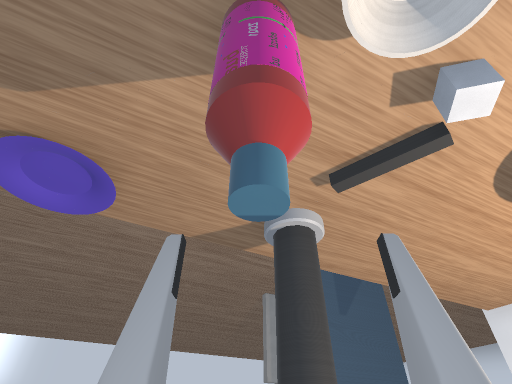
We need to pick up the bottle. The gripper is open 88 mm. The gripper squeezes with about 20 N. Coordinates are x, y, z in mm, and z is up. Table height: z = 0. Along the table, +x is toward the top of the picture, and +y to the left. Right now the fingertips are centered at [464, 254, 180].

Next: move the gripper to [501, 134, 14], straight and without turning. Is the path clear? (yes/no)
no
